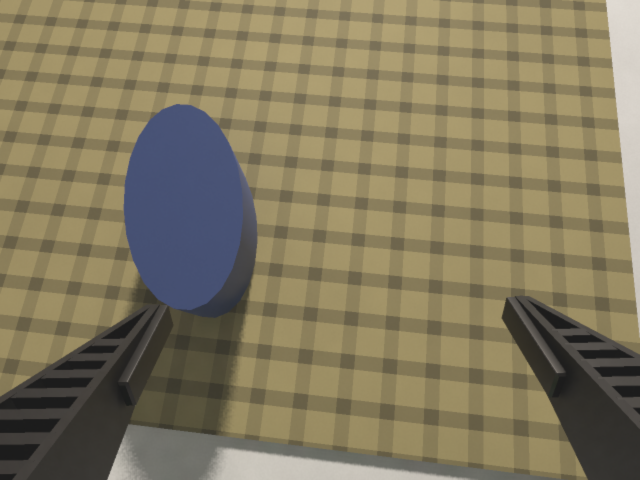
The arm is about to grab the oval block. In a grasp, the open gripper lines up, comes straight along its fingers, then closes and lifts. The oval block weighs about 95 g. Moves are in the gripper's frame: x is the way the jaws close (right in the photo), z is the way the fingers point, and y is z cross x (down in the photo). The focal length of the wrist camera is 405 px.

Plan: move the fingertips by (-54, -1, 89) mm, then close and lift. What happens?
It's held firmly, and lifts cleanly.

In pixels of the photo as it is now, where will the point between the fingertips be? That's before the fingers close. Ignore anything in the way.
(209, 185)

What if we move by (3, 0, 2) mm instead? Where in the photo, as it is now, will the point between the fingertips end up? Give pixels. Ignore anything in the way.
(348, 306)

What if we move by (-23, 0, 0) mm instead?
(245, 313)

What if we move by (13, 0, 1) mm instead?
(386, 308)

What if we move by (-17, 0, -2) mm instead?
(270, 317)
